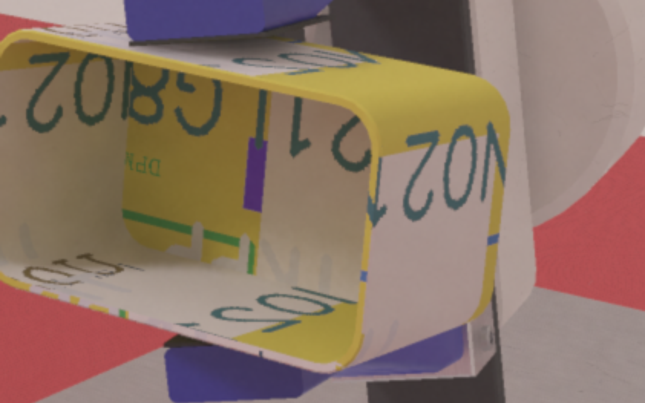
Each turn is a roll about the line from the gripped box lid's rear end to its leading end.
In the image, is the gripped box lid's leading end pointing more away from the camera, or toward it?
toward

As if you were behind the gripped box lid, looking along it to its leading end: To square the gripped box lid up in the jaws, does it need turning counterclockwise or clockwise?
clockwise
